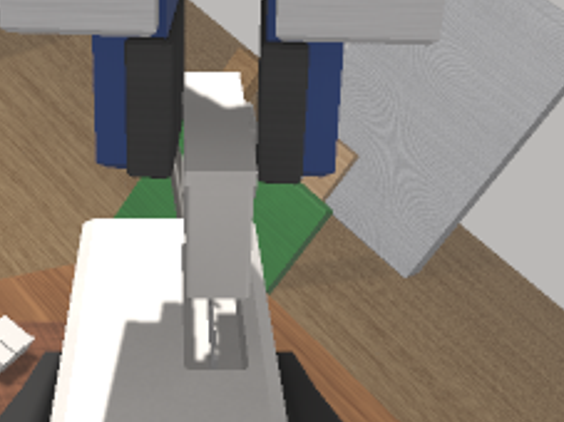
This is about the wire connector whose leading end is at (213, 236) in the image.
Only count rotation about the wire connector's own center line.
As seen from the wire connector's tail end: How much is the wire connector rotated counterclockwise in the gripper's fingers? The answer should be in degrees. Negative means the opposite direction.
5
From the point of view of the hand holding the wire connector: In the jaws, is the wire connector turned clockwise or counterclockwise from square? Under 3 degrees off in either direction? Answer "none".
Counterclockwise
